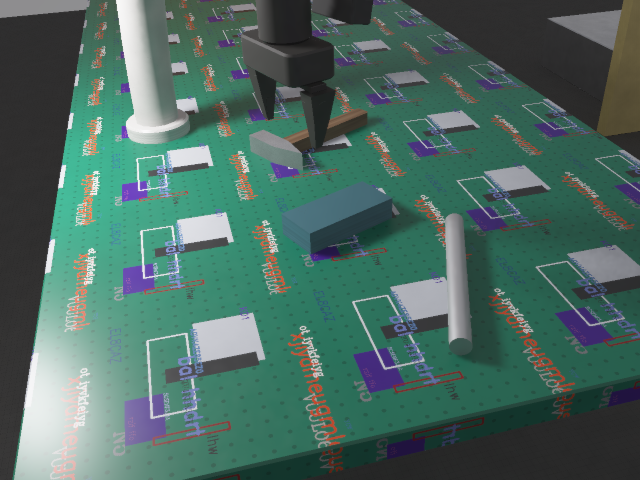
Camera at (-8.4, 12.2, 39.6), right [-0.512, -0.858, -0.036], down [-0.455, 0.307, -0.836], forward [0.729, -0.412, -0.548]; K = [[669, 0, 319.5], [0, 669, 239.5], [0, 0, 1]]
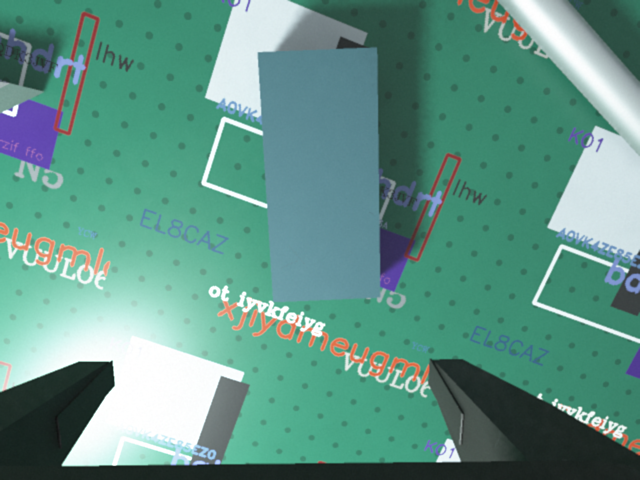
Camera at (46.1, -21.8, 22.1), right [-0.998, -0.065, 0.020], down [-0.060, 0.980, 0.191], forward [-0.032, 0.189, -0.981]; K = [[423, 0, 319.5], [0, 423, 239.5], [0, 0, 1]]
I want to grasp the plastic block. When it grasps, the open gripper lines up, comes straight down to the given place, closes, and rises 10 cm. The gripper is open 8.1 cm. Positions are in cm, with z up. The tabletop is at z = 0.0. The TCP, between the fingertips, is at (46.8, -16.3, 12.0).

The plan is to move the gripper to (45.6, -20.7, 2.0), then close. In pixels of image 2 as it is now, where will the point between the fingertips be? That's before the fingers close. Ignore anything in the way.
(321, 182)

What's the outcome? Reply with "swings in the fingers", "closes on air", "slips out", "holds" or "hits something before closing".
holds

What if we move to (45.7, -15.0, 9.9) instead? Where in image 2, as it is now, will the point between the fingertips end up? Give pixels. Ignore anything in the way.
(311, 379)

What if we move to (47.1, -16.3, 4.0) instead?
(281, 281)
